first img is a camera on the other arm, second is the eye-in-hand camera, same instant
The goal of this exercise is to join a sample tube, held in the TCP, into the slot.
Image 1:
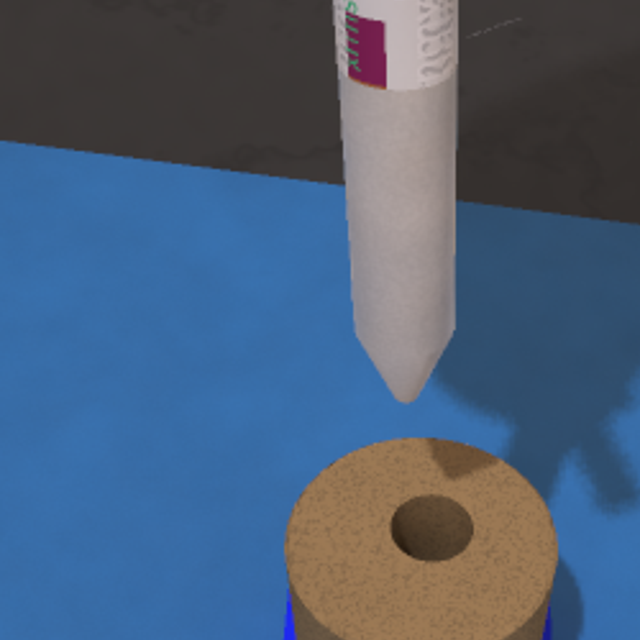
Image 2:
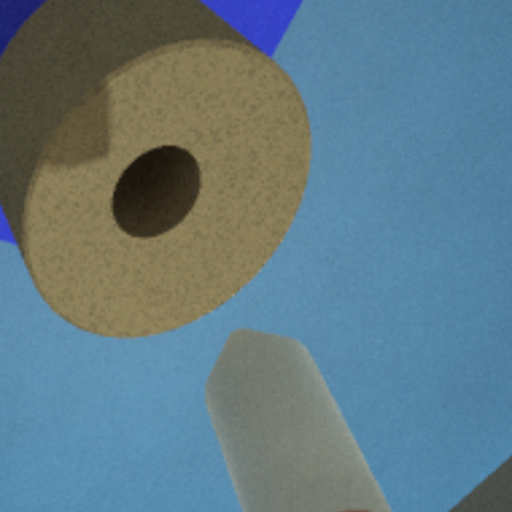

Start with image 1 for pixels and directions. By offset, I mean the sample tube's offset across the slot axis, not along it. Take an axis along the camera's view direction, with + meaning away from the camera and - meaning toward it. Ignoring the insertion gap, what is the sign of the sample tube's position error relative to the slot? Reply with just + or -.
-

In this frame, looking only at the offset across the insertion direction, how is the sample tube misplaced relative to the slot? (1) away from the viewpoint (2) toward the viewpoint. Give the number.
2
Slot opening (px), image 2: (156,193)
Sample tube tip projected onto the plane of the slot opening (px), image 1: (404,547)
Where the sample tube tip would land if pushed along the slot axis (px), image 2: (163,228)
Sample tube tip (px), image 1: (406,395)
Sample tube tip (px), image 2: (239,339)

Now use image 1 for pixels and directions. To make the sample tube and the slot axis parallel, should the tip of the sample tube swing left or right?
Left

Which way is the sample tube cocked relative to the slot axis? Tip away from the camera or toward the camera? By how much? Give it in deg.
Toward, 7°

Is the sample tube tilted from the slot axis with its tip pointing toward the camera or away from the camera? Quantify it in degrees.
Toward, 7°

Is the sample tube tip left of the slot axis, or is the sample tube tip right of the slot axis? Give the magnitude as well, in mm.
Left, 5.3 mm

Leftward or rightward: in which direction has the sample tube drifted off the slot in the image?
Leftward
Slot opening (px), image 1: (431,527)
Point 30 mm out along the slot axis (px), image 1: (436,427)
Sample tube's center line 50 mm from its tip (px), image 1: (398,107)
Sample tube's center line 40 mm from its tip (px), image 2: (300,484)
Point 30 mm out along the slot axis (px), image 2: (205,263)
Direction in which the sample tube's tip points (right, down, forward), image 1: [-0.05, 0.67, 0.74]

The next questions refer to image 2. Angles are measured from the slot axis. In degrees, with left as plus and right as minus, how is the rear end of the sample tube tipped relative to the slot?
+7°

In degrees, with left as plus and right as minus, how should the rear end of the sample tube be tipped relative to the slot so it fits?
-7°
